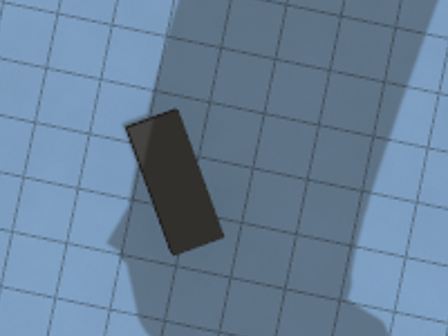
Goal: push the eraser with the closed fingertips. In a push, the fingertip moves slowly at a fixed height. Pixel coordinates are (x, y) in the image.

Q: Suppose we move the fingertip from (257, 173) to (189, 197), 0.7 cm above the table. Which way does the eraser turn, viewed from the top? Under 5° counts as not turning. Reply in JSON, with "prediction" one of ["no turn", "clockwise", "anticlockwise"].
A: {"prediction": "clockwise"}
